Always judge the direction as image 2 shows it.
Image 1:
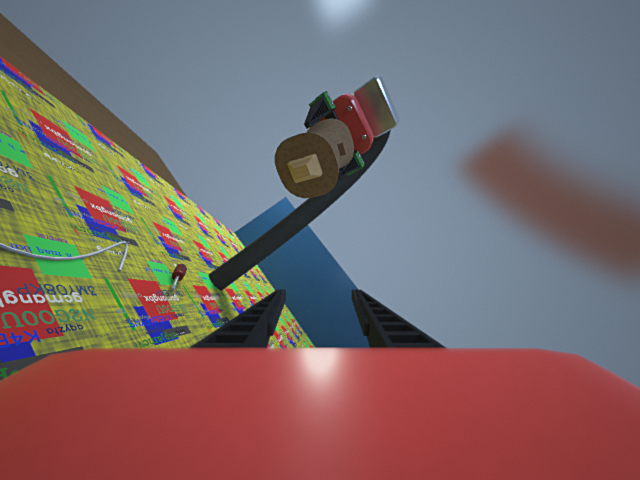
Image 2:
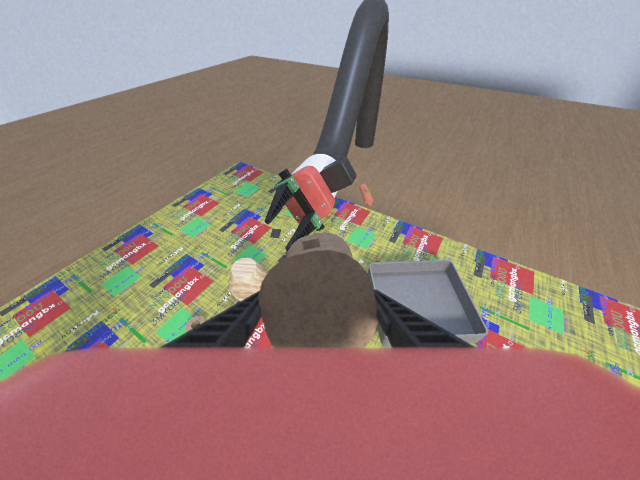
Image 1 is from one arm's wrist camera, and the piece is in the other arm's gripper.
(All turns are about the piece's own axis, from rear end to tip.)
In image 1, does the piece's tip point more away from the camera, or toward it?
toward

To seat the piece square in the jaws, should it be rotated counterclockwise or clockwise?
clockwise

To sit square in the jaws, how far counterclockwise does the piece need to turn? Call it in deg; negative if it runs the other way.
-13
